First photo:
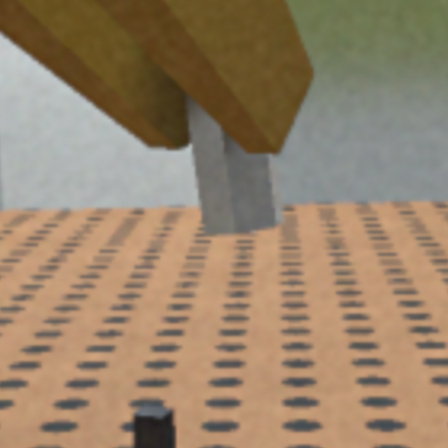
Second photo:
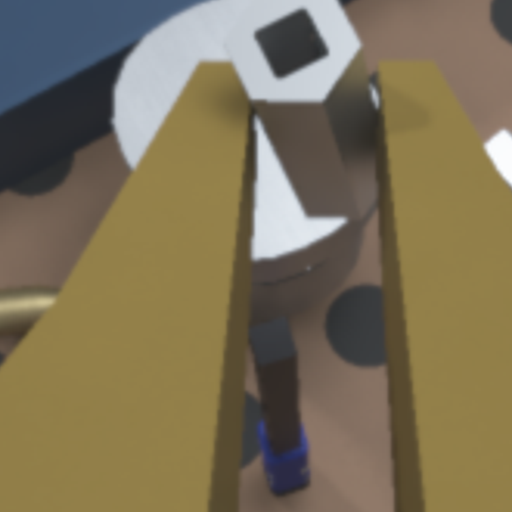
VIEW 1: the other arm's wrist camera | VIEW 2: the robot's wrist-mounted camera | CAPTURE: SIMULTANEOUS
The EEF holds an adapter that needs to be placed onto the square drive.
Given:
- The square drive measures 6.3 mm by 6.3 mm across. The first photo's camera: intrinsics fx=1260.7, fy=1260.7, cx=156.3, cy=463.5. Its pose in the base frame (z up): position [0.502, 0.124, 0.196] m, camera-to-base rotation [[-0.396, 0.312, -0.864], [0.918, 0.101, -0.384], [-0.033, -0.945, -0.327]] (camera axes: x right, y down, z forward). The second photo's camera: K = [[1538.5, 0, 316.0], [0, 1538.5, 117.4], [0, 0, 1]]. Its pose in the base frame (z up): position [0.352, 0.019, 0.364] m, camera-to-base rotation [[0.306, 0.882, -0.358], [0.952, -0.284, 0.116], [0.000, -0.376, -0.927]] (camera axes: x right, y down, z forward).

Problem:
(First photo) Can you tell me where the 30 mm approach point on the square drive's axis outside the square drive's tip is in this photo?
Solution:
(147, 252)
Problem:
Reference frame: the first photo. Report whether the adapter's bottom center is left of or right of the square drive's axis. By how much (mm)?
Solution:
17.7 mm right
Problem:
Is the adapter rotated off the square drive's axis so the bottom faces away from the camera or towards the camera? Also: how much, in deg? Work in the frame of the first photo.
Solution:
2° towards
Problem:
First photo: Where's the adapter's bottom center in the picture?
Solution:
(244, 229)
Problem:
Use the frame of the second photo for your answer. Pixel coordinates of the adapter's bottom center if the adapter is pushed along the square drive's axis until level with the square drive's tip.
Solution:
(334, 243)
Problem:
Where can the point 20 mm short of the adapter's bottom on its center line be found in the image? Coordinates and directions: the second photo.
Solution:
(320, 126)
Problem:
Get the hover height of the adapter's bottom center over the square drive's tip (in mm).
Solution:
32.7
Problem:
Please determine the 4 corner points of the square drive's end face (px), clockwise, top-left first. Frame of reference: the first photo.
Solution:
(131, 414), (144, 405), (175, 408), (162, 417)
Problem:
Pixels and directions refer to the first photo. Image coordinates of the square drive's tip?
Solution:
(153, 411)
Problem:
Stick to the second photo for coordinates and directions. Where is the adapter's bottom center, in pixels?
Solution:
(337, 173)
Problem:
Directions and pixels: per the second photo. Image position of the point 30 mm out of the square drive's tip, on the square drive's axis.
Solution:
(267, 288)
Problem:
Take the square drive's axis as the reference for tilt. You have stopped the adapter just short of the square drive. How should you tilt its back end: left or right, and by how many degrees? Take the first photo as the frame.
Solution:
Right, 7°
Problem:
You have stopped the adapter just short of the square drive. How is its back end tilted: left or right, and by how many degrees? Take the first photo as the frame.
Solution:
Left, 7°
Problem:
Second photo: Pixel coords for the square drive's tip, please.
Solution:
(272, 341)
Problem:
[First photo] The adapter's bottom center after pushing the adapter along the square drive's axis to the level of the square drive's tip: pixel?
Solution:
(246, 399)
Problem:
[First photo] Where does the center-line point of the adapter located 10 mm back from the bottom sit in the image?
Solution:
(237, 174)
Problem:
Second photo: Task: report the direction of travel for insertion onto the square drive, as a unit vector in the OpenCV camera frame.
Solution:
[0.00, 0.38, 0.93]
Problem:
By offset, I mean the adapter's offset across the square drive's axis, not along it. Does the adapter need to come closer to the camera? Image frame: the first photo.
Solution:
Yes.
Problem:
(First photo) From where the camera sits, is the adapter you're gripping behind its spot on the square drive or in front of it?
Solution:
Behind
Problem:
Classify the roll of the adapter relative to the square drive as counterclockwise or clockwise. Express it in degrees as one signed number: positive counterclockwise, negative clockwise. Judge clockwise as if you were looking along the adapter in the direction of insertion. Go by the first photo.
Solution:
8
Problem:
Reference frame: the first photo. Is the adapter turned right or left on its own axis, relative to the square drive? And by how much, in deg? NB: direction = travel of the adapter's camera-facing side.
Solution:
8° right
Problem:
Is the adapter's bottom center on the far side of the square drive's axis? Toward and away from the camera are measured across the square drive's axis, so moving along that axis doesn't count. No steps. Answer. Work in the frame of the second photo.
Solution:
Yes
